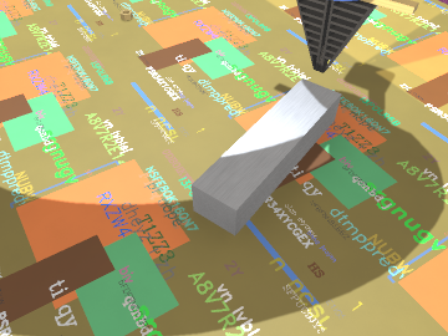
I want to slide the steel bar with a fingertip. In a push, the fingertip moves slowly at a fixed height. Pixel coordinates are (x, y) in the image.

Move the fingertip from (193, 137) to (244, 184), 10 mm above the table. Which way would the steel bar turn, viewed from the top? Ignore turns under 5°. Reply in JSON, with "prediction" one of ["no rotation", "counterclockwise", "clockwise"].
{"prediction": "counterclockwise"}
